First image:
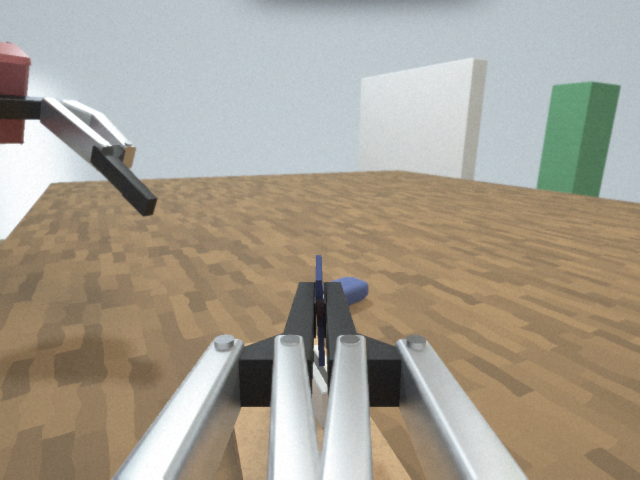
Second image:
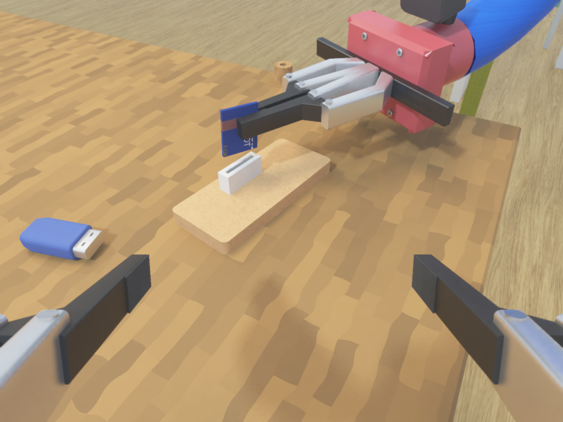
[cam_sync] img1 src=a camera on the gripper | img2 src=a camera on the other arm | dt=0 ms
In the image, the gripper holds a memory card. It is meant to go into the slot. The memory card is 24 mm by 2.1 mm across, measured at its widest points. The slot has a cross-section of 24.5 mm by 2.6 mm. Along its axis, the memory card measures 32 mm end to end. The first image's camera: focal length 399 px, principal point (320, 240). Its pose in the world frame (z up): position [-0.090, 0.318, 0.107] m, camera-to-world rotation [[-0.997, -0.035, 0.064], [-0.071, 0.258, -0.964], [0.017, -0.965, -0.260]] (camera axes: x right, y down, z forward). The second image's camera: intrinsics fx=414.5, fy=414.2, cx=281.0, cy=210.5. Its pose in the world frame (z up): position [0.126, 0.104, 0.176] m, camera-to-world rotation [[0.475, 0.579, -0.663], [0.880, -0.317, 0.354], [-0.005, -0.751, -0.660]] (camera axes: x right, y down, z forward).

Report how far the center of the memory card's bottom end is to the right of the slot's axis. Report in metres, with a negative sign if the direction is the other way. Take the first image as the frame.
0.0004
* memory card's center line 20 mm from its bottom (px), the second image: (239, 124)

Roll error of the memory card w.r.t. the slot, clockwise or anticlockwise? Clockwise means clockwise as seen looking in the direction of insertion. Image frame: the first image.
clockwise

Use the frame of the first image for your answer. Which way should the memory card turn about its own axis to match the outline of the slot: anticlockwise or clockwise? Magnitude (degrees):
18° anticlockwise
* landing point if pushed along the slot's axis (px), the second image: (241, 162)

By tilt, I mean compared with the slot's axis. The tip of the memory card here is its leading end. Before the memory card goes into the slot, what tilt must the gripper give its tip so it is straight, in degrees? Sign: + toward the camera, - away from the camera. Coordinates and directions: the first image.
+3°

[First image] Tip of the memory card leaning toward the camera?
No

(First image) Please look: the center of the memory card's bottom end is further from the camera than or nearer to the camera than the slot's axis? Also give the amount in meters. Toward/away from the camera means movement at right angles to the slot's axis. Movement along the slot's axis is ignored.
0.0009 m nearer
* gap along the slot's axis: 0.0085 m
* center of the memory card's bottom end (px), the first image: (321, 347)
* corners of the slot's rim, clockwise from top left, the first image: (307, 350), (313, 349), (335, 384), (328, 385)
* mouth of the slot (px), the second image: (240, 163)
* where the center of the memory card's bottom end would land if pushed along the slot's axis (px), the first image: (321, 367)
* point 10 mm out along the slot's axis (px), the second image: (238, 150)
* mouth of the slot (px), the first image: (320, 366)

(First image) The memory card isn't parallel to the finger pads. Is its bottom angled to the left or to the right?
right
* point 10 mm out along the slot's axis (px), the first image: (320, 342)
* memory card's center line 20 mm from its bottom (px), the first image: (319, 297)
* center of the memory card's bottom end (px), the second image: (240, 151)

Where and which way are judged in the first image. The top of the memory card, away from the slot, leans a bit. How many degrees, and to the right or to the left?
3° to the left

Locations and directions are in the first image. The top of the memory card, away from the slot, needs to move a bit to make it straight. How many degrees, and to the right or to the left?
3° to the right

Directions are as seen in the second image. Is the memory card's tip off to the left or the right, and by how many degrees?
The left, 4°
